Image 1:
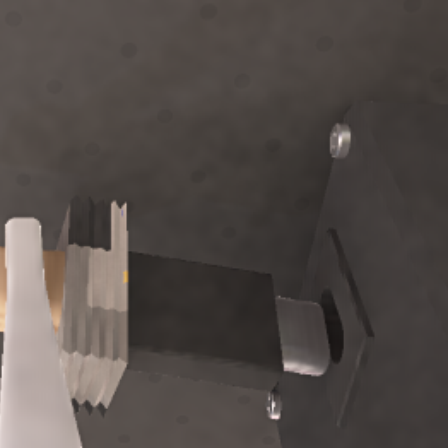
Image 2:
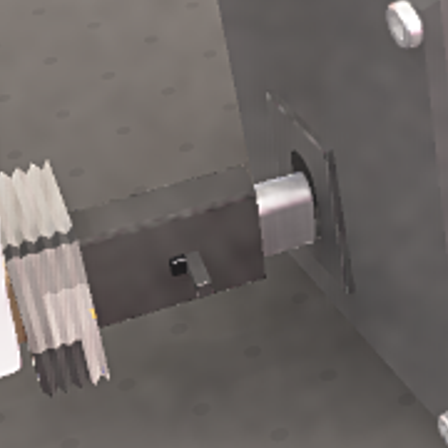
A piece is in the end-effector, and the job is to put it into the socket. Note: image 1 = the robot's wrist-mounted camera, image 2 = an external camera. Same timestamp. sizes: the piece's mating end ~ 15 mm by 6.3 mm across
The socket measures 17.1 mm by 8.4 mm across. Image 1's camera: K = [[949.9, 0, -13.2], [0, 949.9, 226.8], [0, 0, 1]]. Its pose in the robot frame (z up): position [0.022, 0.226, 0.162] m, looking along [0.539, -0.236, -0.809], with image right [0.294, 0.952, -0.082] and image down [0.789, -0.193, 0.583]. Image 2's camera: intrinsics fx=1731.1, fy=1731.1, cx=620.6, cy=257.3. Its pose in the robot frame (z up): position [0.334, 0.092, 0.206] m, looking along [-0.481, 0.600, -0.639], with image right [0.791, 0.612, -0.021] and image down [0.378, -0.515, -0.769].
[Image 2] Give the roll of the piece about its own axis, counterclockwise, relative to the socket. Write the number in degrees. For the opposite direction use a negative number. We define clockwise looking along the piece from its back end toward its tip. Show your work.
Across its tip, its midline runs from (302, 194) to (314, 219)
Matched to the socket, that would run from (302, 197) to (313, 216)
So it's rolled about 13° clockwise
=> -13
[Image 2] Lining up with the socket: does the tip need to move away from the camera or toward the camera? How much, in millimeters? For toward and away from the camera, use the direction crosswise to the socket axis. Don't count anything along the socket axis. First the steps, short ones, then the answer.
Image 2: tip at (308, 207), socket at (306, 194)
Image 1: tip at (319, 339), socket at (331, 324)
Let g be the gap along the axis, d the offset away from image 2's camera, and s the offset downward in image 2
s ≈ 2.1 mm
In image 2 it looks 0.5 mm out along the axis: 0.96 g + 0.29 d = 0.5
In image 1 it looks 2.8 mm across the axis (down is positive): -1.0 d - 0.03 s = 2.8
Solving: g = 1.4 mm, d = -2.9 mm
=> 2.9 mm away
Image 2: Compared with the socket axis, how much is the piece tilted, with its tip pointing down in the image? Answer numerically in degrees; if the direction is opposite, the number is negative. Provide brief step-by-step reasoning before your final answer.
Tip at (308, 207)
30 mm back along its center line: (130, 258)
If it were straight, that would be at (140, 276)
The difference has a component of 20.1 px up in the image
At about 6.24 px/mm, that's 20.1 / 6.24 = 3.2 mm
Its back end leans asin(3.2 / 30) = 6° that way, so its tip points down in the image
=> 6
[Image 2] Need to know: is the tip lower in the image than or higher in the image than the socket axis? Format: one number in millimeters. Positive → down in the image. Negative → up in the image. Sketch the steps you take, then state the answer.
Tip at (308, 207), socket at (306, 194)
Gap along the axis ≈ 1.4 mm
Pushed straight in, it lands at (315, 204)
Its miss has a component of 12.3 px down in the image
Scale that way ≈ 5.95 px/mm
Offset = 12.3 / 5.95 = 2.1 mm
=> 2.1
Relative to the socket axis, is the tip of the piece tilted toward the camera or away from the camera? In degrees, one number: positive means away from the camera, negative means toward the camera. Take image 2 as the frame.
-6
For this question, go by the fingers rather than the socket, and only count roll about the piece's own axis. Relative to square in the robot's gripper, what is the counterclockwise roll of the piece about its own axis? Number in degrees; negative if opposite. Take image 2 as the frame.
-13
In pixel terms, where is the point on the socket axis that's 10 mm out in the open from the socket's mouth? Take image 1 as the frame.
(275, 321)
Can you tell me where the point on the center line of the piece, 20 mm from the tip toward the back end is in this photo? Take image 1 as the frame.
(213, 322)
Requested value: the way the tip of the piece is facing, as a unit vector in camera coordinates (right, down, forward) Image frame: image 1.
[0.99, 0.16, 0.04]
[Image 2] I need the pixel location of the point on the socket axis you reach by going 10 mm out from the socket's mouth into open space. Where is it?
(252, 216)
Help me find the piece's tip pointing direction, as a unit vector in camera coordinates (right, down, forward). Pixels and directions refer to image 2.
[0.89, -0.29, 0.34]
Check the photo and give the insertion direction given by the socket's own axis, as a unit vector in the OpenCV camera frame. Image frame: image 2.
[0.82, -0.38, 0.43]
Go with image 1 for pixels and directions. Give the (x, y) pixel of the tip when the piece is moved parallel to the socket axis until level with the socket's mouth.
(327, 339)
